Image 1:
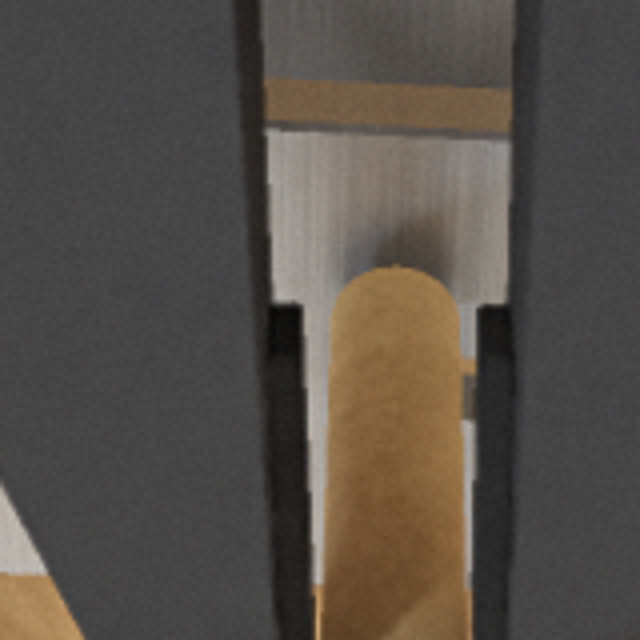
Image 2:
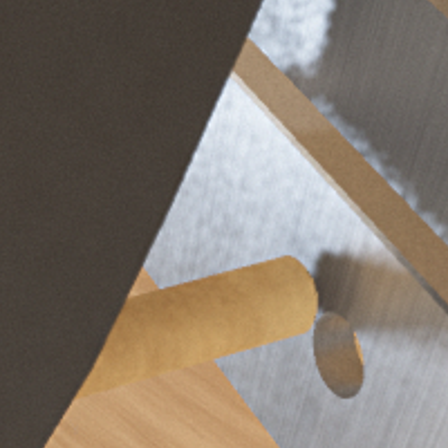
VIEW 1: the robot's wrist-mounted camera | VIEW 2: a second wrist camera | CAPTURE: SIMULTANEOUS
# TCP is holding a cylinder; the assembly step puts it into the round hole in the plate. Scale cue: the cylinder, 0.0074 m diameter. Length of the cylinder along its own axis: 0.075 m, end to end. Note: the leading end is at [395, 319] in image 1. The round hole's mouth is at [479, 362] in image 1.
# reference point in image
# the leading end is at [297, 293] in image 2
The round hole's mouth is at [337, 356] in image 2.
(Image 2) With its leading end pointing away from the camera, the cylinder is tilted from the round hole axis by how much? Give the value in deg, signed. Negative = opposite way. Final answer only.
0

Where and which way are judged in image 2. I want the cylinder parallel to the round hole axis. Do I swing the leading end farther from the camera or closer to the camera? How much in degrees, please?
0°

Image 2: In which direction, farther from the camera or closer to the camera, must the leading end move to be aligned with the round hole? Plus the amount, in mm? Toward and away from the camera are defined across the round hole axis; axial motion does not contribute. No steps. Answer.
0 mm

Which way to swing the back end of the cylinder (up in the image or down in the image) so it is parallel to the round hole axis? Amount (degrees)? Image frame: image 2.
0°

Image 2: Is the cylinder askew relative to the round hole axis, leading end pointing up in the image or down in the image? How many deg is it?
0°
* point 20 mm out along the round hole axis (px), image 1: [489, 579]
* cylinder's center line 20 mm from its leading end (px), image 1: [394, 540]
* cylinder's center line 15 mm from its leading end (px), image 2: [156, 333]
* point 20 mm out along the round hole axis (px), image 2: [151, 413]
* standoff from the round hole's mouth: 2 mm
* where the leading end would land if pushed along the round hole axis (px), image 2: [318, 287]
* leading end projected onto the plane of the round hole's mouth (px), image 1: [395, 296]
